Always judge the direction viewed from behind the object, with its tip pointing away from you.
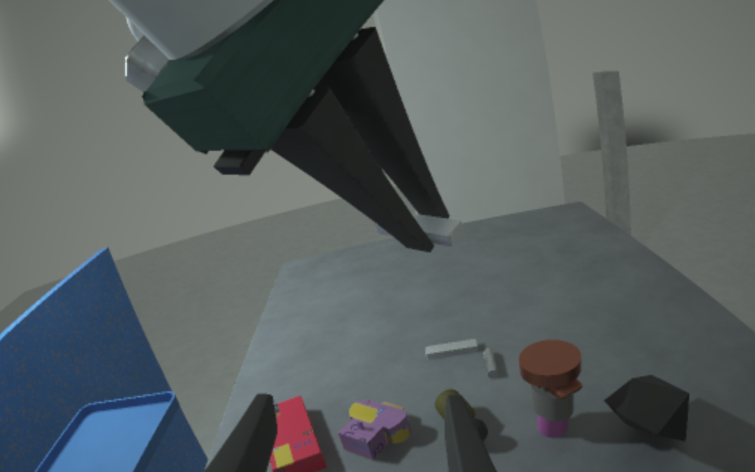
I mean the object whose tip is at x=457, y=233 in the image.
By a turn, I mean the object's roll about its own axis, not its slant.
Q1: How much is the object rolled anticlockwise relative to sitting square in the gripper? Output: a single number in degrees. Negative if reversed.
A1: 20
